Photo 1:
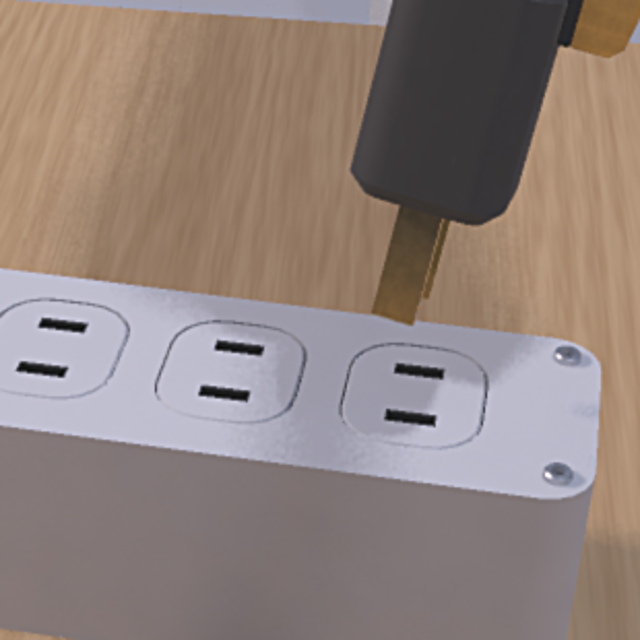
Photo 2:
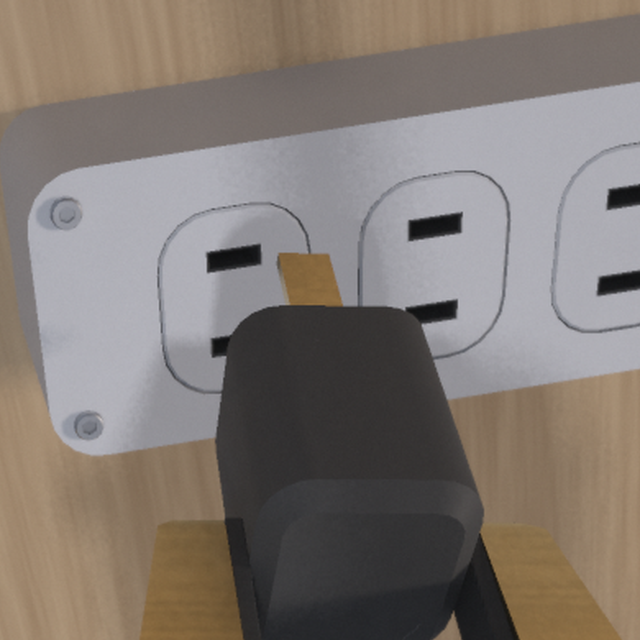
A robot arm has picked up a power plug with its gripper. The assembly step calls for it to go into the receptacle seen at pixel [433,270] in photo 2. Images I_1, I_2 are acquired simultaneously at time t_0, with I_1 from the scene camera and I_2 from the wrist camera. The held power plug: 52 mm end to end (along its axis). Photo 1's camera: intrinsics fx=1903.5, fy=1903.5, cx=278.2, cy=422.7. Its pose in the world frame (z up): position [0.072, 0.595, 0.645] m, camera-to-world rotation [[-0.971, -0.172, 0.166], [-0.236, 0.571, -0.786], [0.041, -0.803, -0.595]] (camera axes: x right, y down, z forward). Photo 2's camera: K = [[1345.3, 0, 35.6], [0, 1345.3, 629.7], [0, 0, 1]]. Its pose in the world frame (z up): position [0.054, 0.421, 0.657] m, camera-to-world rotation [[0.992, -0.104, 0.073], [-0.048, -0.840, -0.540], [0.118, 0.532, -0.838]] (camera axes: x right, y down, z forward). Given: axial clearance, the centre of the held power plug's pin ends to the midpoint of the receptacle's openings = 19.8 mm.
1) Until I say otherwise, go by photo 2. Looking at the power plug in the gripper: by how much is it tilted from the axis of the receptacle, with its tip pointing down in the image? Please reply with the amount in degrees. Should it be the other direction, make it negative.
-14
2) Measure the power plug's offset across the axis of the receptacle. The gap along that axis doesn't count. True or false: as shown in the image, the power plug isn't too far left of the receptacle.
False
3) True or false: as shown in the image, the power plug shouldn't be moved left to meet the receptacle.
True
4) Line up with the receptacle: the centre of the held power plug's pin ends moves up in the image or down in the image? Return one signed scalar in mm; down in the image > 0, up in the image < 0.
3.2
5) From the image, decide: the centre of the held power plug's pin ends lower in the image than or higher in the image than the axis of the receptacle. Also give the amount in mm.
Higher, 3.2 mm
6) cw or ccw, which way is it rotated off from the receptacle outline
cw
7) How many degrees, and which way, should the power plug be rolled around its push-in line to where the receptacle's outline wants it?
7° counterclockwise.
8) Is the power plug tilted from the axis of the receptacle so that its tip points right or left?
Right
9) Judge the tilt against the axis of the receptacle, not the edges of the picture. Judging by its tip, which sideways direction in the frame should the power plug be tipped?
Left
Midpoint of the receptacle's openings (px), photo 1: (232, 370)
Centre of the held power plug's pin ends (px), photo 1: (400, 306)
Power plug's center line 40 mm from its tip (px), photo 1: (472, 42)
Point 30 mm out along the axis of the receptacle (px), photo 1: (237, 203)
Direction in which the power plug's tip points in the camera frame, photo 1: [-0.22, 0.89, 0.41]
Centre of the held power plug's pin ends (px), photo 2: (294, 300)
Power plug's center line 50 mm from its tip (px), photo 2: (357, 572)
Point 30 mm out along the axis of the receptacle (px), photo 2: (520, 344)
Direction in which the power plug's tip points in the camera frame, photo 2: [0.00, -0.73, 0.69]
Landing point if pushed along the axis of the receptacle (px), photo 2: (255, 255)
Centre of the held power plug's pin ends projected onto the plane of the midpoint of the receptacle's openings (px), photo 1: (390, 415)
